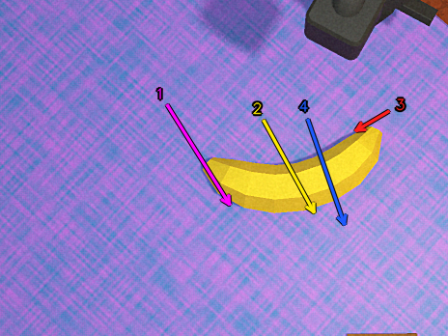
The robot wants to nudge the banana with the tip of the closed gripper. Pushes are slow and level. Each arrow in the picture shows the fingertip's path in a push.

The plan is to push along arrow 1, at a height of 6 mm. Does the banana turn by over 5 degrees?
Yes.
